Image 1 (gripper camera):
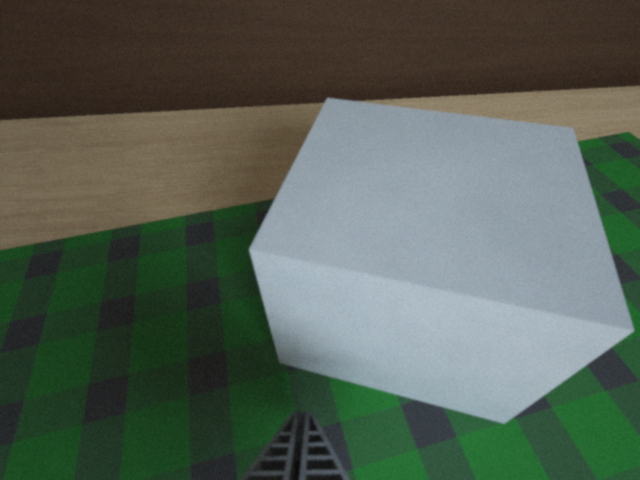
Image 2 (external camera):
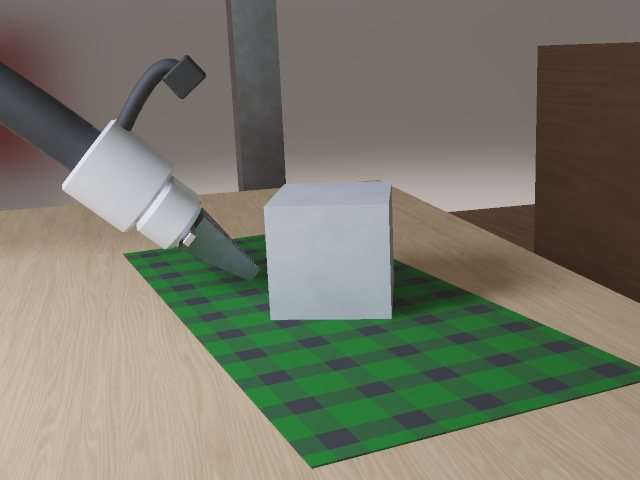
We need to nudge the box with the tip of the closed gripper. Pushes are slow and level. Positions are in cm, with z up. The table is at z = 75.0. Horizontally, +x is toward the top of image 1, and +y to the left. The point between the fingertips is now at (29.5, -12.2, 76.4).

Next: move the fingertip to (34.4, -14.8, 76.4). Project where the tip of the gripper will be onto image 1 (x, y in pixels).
(355, 319)

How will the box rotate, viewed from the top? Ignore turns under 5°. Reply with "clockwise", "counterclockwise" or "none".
clockwise

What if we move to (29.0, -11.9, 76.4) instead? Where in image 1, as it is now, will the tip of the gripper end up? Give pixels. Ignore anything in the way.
(293, 439)

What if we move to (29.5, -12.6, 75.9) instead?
(311, 429)
